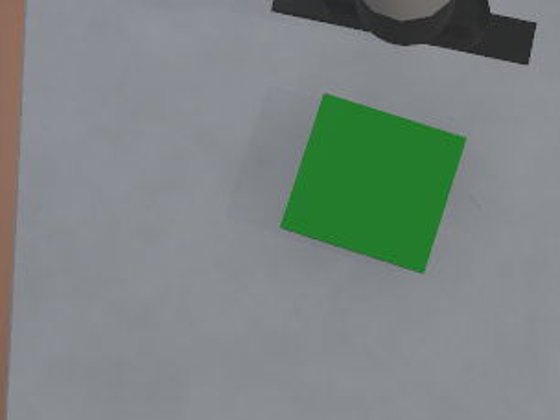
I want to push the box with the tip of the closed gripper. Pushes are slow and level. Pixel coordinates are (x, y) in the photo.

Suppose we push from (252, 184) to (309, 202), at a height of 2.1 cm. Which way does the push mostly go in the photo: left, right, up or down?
right

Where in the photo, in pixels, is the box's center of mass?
(374, 184)

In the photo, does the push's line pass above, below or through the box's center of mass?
Below it

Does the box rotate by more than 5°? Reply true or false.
true
